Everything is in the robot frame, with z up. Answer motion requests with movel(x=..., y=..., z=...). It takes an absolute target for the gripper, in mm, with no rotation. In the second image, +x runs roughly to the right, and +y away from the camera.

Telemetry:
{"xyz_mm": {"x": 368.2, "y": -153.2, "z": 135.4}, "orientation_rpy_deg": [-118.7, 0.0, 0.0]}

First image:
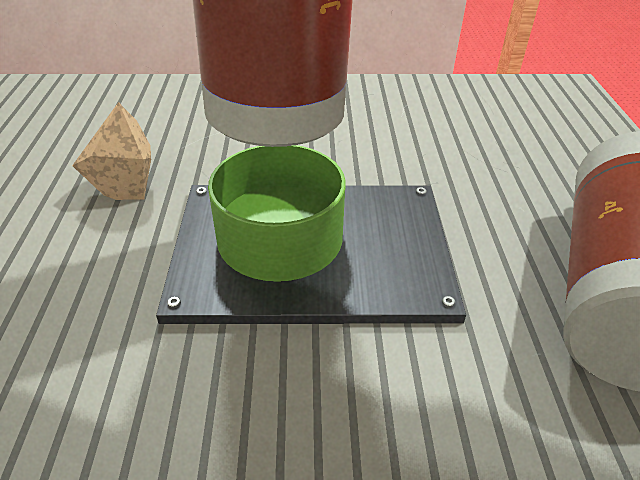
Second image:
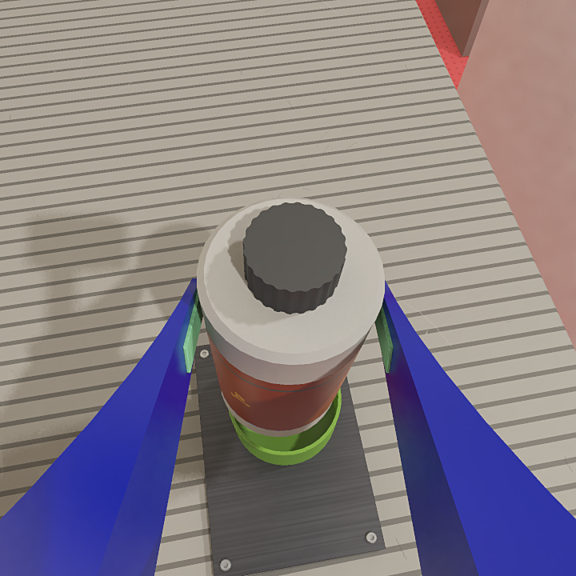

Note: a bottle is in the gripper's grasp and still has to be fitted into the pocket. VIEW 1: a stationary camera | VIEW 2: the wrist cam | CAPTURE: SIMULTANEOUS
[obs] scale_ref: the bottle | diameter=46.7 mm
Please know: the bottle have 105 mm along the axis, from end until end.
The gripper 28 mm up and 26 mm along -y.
movel(x=368.2, y=-179.2, z=163.4)

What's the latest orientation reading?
[-118.7, 0.0, 0.0]
